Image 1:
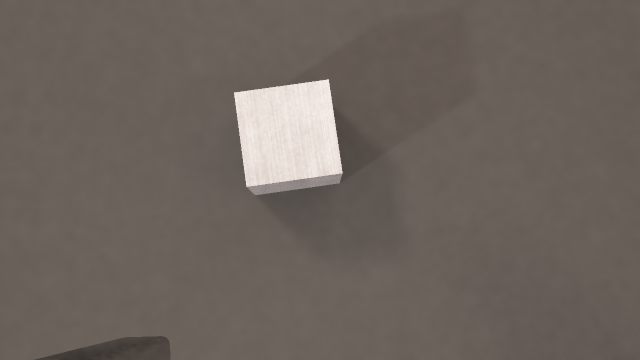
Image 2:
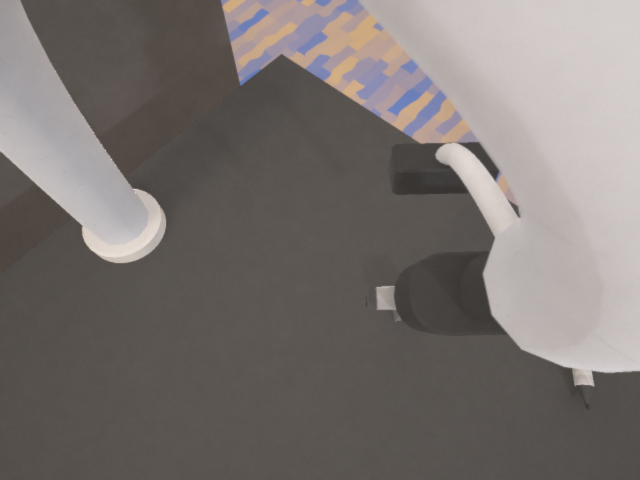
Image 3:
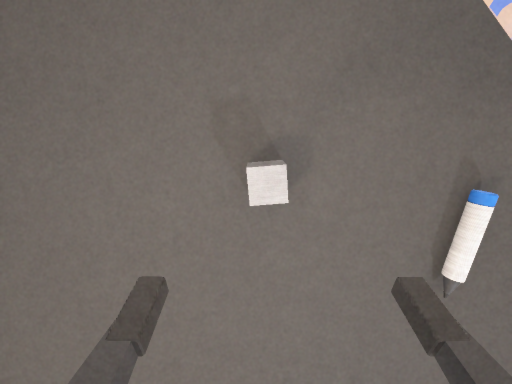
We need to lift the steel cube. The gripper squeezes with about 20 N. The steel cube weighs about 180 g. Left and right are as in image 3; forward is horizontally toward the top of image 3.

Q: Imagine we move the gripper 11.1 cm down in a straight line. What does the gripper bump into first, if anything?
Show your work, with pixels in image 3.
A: Path of the gripper's tip: (280, 284) to (267, 203)
Height above the table: 10.7 cm to -0.4 cm
After 10.6 cm, a finger hits the table at (202, 209).
Answer: The table
